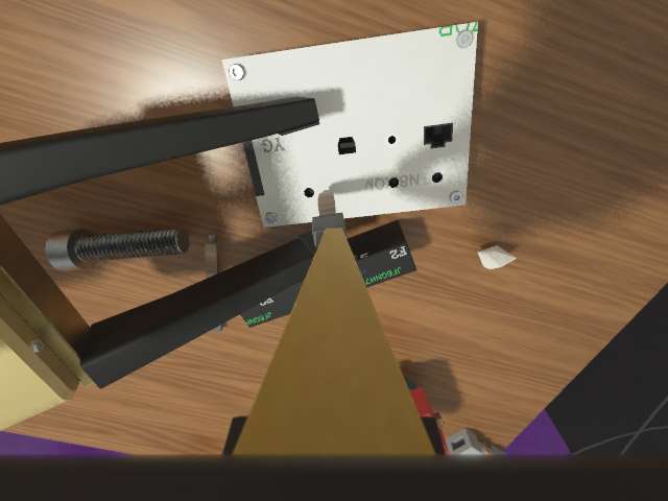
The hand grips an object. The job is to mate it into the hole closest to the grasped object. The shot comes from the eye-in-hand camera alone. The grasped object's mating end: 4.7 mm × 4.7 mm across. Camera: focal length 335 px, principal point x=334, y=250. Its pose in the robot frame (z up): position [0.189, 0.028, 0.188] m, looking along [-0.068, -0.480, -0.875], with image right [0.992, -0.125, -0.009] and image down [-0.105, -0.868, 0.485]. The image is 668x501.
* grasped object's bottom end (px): x=326, y=194
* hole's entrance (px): x=309, y=192
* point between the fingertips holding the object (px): x=334, y=247
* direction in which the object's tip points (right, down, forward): [-0.05, -0.47, 0.88]
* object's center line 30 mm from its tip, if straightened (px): x=324, y=218
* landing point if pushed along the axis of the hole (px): x=326, y=190
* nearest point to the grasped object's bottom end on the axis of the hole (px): x=308, y=197
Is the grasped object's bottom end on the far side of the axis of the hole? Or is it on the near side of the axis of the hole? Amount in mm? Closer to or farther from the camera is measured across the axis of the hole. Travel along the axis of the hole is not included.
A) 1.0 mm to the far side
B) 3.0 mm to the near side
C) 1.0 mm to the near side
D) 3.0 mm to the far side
B
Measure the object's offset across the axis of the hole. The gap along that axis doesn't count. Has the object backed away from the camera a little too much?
No
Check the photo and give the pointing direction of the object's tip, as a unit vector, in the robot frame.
[-0.06, -0.01, -1.00]
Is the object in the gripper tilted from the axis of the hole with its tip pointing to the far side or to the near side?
far side
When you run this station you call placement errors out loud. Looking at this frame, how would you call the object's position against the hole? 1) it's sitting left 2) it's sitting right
2
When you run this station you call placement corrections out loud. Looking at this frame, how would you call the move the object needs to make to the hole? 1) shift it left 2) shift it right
1
